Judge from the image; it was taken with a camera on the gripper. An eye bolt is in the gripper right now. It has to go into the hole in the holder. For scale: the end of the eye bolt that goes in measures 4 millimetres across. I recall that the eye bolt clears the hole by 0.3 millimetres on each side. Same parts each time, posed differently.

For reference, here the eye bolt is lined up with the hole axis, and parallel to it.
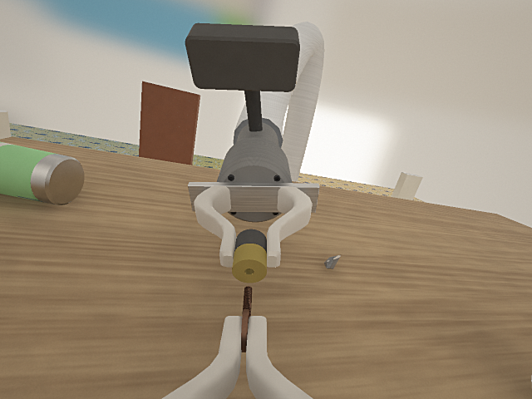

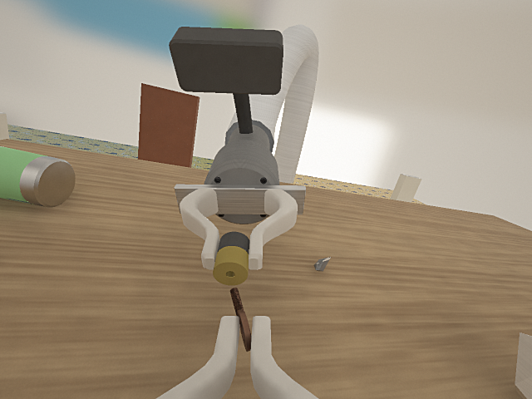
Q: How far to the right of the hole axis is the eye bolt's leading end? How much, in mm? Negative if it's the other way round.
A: 2.8
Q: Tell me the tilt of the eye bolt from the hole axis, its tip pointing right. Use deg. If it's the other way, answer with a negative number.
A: -19
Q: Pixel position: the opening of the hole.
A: (230, 274)
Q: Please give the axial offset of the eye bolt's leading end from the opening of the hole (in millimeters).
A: 10.5

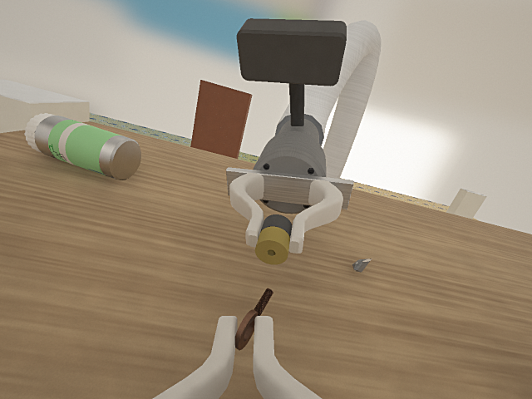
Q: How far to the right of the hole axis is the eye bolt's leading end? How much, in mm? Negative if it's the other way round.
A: 3.6
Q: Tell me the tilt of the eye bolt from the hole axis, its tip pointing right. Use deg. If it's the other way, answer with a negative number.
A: 18
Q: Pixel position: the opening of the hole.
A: (271, 253)
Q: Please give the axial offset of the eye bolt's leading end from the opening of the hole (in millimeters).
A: 22.0

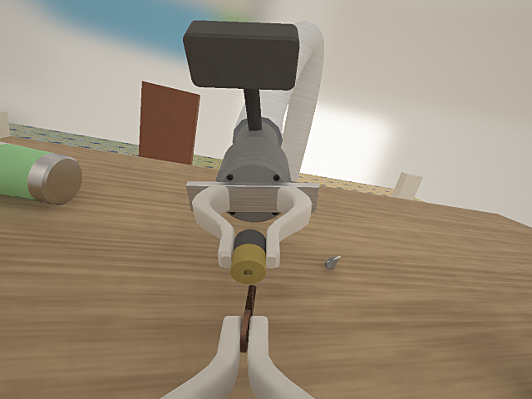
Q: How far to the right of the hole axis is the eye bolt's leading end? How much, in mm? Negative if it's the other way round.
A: 2.7
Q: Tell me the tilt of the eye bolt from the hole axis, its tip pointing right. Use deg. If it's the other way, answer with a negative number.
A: 5
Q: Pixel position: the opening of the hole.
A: (248, 272)
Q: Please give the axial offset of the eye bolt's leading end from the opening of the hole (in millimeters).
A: 8.6

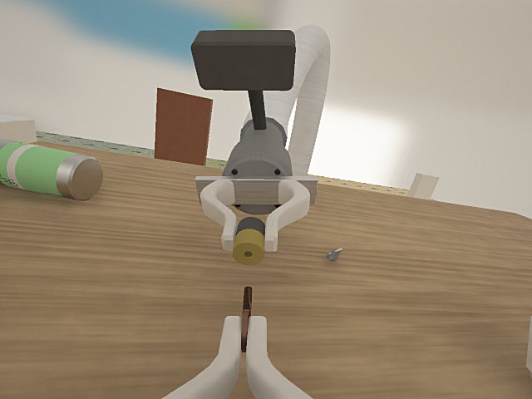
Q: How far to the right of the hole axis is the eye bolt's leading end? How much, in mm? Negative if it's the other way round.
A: 2.2
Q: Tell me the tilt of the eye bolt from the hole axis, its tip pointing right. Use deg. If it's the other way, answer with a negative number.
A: -2
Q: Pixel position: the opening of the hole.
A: (248, 254)
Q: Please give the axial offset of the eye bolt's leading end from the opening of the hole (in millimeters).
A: 23.4

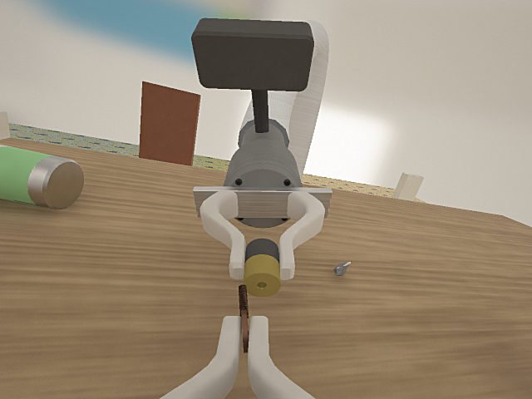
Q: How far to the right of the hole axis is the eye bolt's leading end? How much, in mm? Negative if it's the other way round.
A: -9.4
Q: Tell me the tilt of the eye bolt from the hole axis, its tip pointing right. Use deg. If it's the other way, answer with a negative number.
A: -8
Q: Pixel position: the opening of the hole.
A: (261, 285)
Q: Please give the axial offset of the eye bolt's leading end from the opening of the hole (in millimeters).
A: 0.5

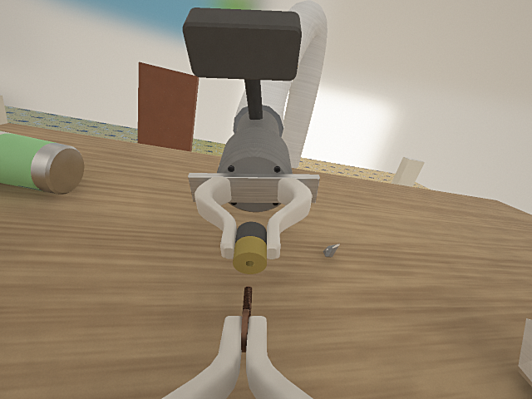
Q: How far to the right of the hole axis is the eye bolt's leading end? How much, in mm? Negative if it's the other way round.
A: 0.0
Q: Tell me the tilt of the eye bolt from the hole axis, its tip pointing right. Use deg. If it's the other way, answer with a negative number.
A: 0
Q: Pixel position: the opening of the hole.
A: (249, 263)
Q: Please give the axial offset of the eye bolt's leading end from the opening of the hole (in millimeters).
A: 14.7

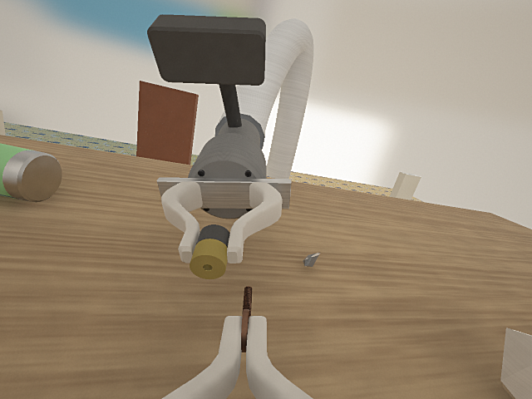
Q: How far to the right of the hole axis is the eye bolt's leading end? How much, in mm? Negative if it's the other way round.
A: 21.6
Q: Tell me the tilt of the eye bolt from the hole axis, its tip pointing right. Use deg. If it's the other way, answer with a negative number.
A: 0
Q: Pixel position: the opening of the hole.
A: (207, 267)
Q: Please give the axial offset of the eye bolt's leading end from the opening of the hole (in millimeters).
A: 9.2
